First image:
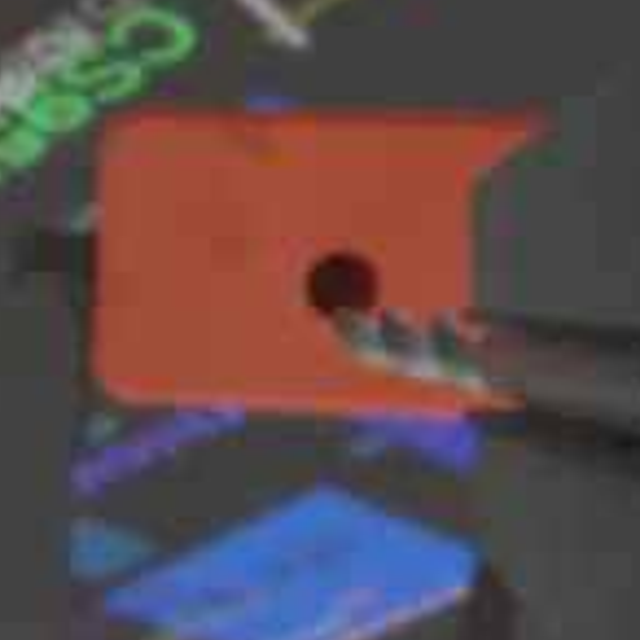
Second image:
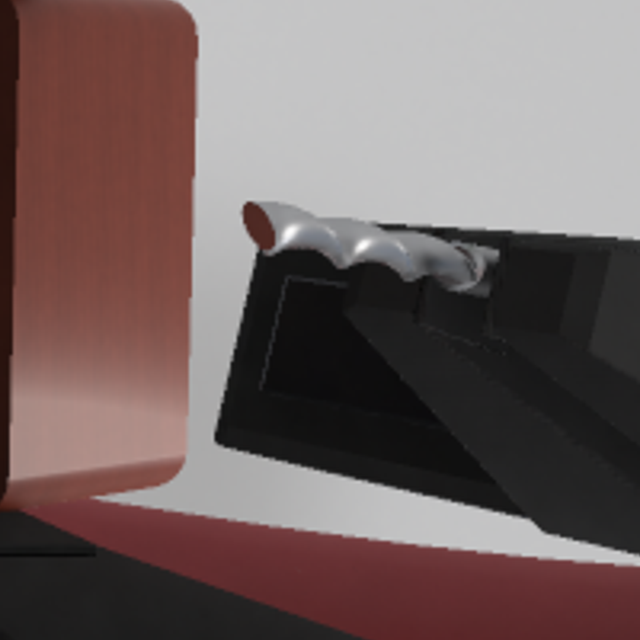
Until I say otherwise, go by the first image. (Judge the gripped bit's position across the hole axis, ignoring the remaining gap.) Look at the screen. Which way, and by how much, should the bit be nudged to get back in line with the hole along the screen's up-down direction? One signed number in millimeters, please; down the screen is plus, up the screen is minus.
-2 mm
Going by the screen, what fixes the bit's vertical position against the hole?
Bring it higher
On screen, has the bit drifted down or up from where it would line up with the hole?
Down
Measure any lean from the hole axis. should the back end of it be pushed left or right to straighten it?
left
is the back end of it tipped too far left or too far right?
right
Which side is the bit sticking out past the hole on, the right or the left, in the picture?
left
